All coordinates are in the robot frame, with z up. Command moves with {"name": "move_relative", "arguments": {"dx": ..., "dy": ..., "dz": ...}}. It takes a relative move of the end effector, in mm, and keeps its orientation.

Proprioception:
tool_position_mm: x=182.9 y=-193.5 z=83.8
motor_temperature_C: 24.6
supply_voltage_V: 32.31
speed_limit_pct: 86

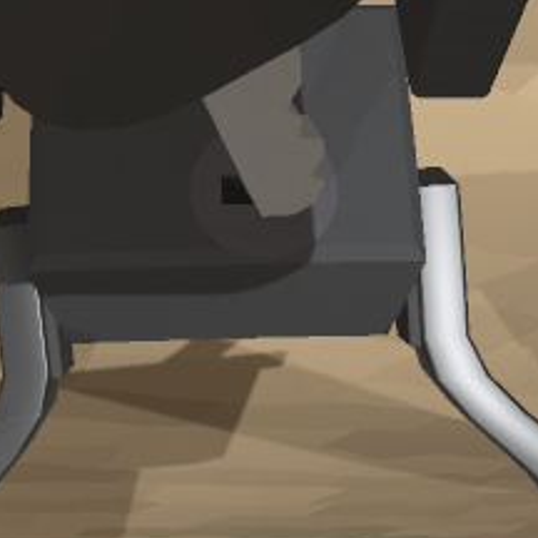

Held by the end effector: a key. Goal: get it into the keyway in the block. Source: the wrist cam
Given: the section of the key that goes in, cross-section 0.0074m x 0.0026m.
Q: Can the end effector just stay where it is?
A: {"name": "move_relative", "arguments": {"dx": 0.0, "dy": 0.0, "dz": 0.0}}
